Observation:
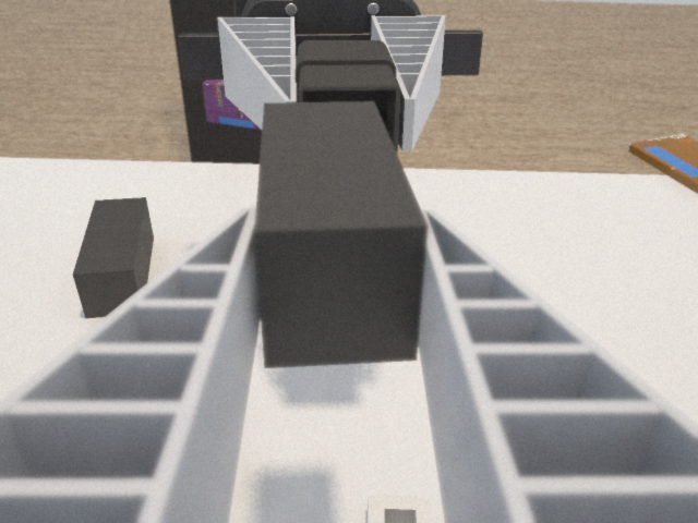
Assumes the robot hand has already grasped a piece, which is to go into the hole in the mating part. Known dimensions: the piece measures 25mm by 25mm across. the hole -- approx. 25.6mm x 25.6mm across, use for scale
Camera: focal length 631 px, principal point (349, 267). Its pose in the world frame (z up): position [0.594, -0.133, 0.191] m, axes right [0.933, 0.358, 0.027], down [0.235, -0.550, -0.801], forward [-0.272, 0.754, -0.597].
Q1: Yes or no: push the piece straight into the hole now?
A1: No. Tilt the piece's tail end 2.8° left, pivoting on its tip. Move the piece 7.9 mm right and 6.4 mm farther from the camera. Then slide it straight in.

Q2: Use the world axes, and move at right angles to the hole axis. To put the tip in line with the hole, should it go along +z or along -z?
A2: -z

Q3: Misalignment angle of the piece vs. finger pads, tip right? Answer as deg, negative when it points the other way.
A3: -4.5

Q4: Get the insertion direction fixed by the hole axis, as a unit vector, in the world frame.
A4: [-0.39, 0.91, -0.10]

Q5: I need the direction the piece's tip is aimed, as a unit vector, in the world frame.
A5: [-0.44, 0.89, -0.10]

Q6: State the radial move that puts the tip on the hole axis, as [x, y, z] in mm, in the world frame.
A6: [7.9, 2.8, -5.7]

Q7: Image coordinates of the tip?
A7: (320, 154)

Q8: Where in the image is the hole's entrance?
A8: (349, 135)

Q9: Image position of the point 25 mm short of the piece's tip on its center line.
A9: (326, 198)

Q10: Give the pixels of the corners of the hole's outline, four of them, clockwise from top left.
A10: (302, 90), (396, 89), (392, 176), (305, 178)

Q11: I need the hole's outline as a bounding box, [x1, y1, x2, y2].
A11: [302, 89, 396, 178]
